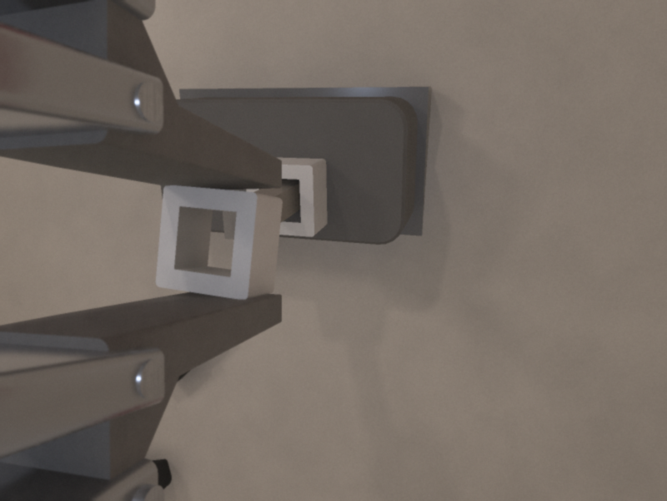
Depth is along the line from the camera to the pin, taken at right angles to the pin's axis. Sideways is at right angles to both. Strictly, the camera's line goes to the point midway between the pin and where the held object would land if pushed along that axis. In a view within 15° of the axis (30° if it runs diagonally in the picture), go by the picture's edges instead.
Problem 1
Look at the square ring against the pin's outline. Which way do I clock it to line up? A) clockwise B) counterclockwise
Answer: B

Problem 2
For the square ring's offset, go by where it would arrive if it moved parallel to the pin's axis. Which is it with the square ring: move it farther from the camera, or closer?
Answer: Move it farther from the camera, 3.6 mm.

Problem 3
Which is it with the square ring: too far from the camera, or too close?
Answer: Too close to the camera, 3.6 mm.

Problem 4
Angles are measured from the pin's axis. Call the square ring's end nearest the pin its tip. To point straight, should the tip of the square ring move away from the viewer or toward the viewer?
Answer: toward

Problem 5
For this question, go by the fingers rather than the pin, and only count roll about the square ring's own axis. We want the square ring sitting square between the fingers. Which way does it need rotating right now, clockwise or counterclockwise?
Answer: It needs rotating counterclockwise, by 6°.

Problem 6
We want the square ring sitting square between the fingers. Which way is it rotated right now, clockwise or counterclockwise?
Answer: Right now it's rotated clockwise, by 6°.

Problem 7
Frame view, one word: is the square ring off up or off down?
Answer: down

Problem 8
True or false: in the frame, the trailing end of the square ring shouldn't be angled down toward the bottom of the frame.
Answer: False
